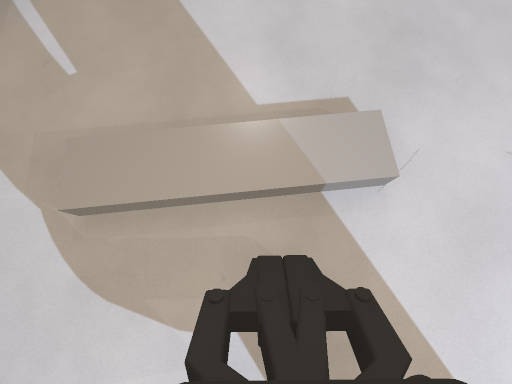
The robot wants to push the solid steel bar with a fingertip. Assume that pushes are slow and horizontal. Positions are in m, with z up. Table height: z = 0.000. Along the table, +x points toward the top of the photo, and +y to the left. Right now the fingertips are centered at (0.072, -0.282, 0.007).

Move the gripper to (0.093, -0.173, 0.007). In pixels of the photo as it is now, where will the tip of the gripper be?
(11, 212)

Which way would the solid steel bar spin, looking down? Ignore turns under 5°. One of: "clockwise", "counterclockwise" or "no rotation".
no rotation

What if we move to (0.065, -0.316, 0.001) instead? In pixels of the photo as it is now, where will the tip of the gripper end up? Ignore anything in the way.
(367, 285)

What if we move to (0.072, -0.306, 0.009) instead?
(347, 267)

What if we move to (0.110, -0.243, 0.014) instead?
(184, 167)
